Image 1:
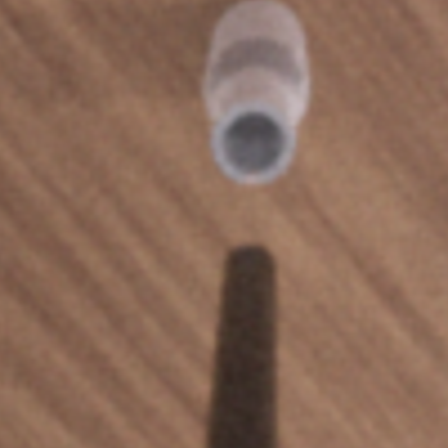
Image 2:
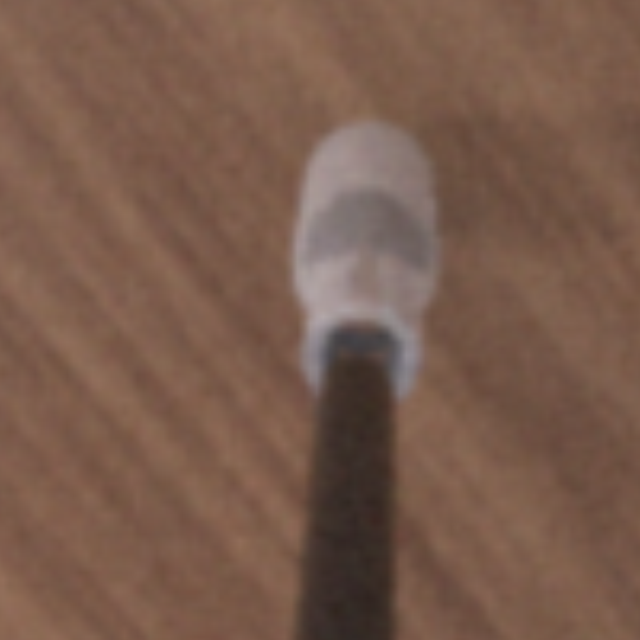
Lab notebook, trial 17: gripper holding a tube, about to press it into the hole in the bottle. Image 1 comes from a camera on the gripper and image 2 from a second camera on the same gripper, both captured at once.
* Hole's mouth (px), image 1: (253, 143)
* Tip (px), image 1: (249, 270)
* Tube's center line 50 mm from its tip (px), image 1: (244, 379)
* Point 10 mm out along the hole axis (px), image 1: (252, 155)
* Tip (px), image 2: (356, 393)
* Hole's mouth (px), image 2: (361, 361)
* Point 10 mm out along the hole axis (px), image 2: (360, 382)
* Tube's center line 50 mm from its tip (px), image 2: (349, 550)
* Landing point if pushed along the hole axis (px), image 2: (361, 288)
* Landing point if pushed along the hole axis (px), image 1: (253, 197)
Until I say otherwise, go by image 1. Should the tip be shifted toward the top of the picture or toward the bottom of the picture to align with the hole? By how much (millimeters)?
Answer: Up, 11 mm
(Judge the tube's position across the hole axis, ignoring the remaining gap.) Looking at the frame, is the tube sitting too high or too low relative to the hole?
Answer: Too low
